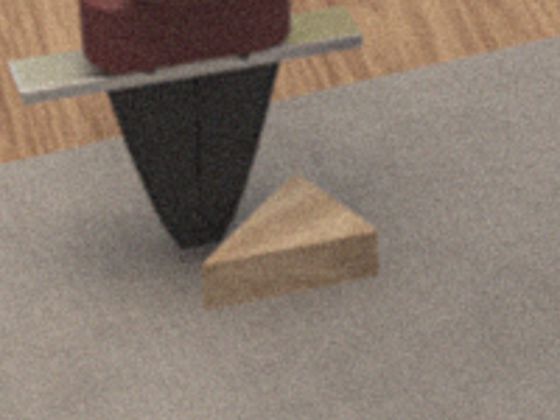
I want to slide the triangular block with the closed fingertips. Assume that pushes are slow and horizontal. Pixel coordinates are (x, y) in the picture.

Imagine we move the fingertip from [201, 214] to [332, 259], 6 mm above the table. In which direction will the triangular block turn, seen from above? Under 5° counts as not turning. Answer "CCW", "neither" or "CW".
CW
